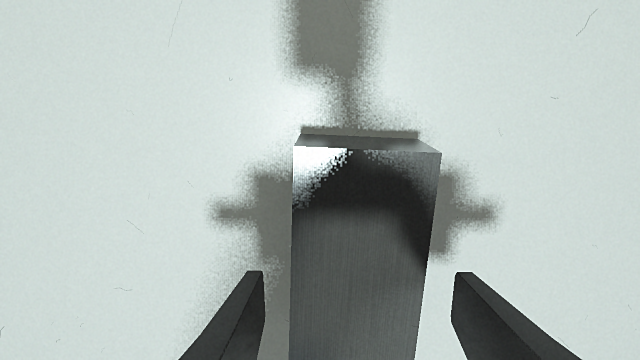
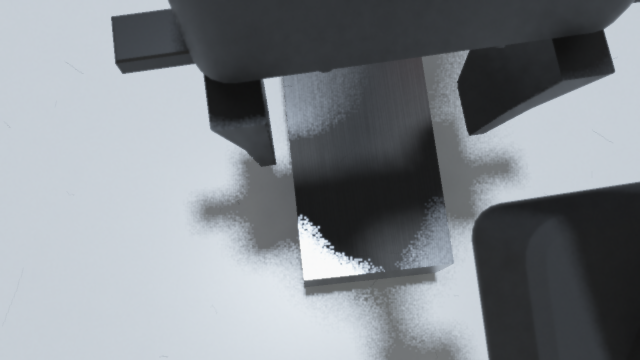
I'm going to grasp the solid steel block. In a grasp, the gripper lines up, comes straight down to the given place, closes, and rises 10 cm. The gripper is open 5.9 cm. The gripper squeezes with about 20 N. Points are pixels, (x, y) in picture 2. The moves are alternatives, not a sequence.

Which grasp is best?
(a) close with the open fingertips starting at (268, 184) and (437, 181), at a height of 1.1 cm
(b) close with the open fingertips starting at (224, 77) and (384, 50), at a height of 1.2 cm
(a)
